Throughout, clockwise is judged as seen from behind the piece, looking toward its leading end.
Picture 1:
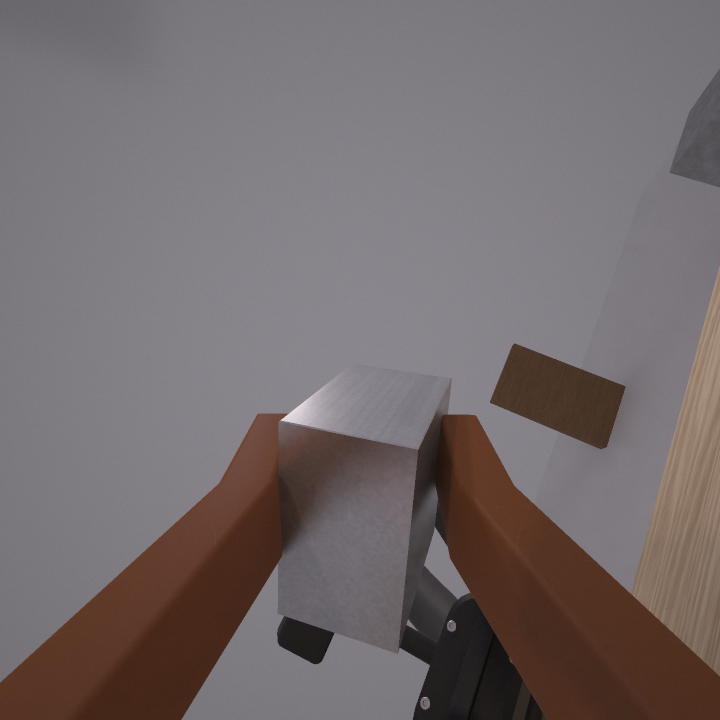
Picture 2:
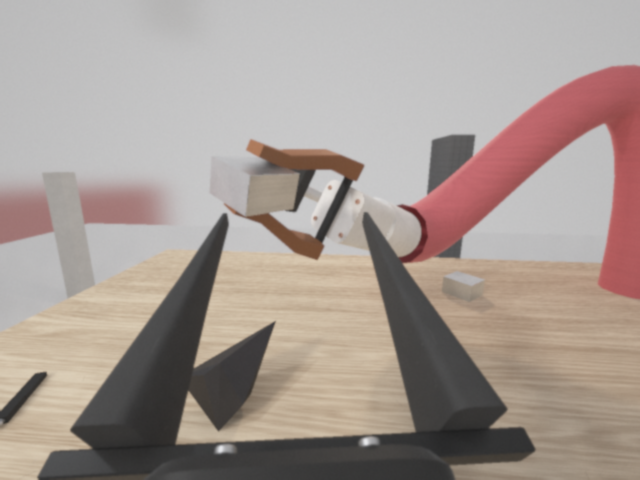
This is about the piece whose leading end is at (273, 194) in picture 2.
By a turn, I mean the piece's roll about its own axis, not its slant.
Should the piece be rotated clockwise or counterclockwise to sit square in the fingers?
counterclockwise
